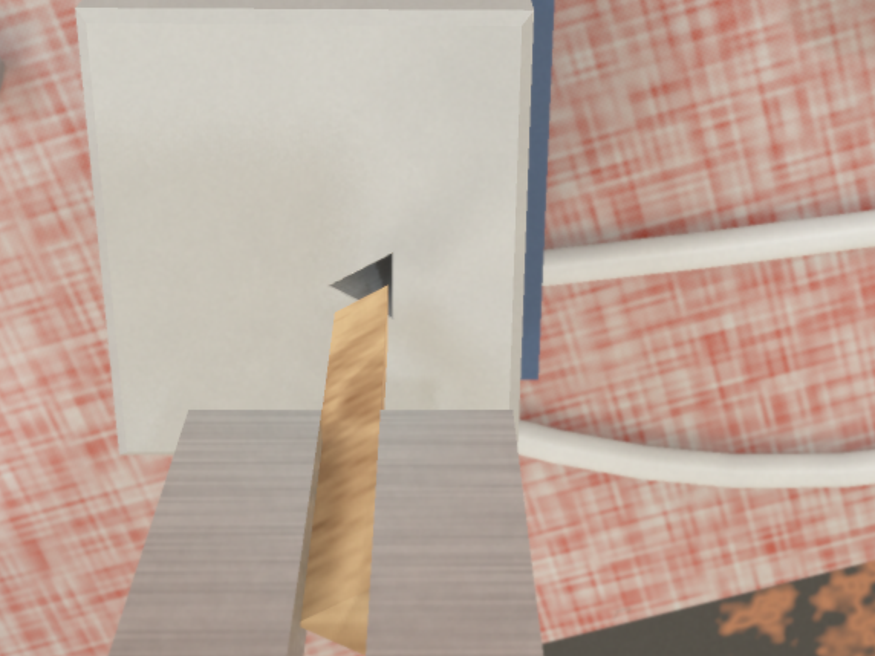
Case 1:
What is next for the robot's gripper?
It's lined up and straight, so slide it straight in.

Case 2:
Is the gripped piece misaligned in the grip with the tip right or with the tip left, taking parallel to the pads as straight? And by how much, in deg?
0°

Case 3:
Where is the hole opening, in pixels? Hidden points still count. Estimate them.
[371, 286]

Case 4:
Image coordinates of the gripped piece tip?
[370, 312]

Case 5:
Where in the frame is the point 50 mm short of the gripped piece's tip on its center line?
[347, 594]

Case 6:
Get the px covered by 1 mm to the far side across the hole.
7.0

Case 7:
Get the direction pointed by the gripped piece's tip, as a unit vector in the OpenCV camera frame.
[-0.02, -0.37, 0.93]

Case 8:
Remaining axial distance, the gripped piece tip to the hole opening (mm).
7 mm

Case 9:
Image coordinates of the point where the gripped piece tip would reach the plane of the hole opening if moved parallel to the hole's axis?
[372, 284]
